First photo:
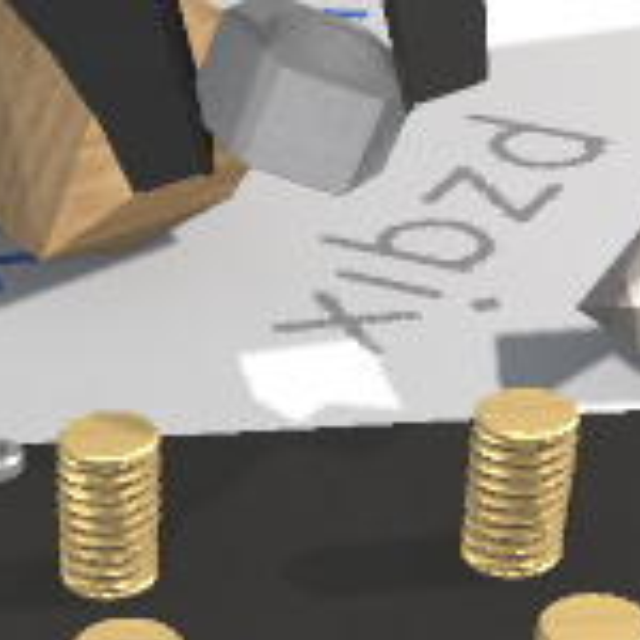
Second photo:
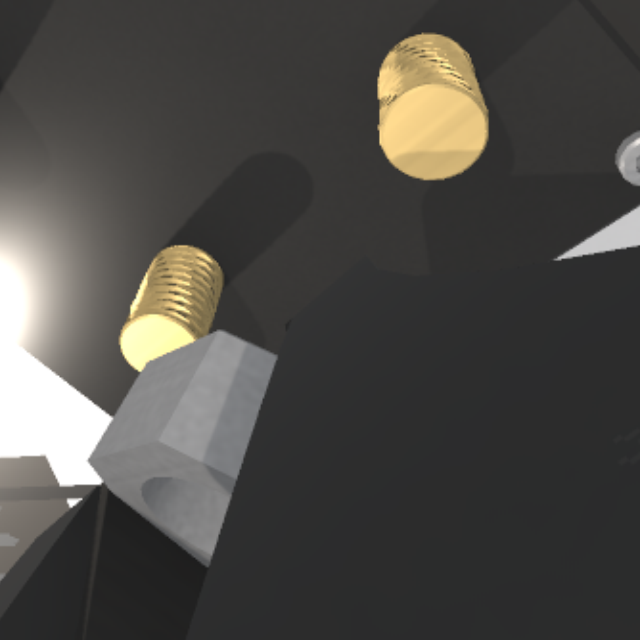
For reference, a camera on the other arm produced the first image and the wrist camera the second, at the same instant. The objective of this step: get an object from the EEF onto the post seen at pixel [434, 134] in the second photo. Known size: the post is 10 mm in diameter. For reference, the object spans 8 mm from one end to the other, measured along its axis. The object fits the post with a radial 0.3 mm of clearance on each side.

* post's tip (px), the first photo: x=108, y=434
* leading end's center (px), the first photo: x=283, y=142
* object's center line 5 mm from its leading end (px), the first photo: x=307, y=85
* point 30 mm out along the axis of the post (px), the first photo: x=104, y=111
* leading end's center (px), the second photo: x=266, y=414
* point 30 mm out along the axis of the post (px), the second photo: x=467, y=347
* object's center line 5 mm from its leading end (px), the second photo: x=237, y=477
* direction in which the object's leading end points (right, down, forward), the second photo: [0.41, -0.66, 0.63]
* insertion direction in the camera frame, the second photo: [0.16, -0.50, 0.85]
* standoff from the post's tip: 27.2 mm
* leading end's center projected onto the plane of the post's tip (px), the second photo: x=299, y=218
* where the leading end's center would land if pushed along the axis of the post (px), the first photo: x=272, y=434

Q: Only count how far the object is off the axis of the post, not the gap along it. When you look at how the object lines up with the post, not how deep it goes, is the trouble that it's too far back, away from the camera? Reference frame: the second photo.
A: Yes

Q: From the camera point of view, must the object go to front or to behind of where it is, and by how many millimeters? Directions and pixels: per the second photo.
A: To front, 9.2 mm

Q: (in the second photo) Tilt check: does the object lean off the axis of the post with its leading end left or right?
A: right

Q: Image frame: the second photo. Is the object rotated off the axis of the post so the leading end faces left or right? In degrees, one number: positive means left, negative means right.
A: -16

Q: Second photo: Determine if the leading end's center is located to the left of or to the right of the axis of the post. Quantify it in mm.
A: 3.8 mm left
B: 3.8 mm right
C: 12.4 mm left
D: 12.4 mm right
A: C

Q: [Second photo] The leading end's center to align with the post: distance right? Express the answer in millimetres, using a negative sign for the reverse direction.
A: 12.4

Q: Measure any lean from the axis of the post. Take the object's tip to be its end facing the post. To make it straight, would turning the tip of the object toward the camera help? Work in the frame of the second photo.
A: No

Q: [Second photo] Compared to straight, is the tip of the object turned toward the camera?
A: Yes

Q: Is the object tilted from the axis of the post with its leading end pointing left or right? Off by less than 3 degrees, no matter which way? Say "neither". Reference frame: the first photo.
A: left

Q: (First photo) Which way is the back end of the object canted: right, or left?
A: It's canted right.
